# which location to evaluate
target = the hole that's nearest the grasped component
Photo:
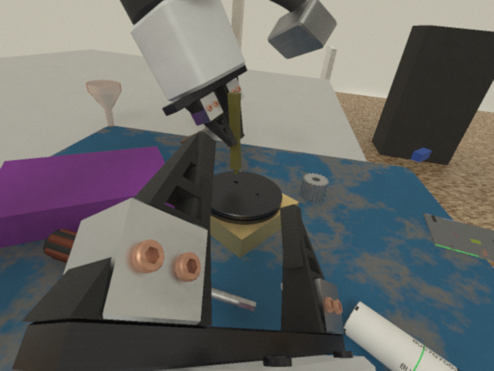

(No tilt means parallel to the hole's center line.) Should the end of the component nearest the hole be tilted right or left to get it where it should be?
left

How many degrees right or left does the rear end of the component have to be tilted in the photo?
5° right.

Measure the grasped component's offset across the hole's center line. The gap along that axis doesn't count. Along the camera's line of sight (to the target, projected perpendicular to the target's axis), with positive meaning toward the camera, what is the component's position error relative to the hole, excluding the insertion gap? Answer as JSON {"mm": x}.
{"mm": 4.5}

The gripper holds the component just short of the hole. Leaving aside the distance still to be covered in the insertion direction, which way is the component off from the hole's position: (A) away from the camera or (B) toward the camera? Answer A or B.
B
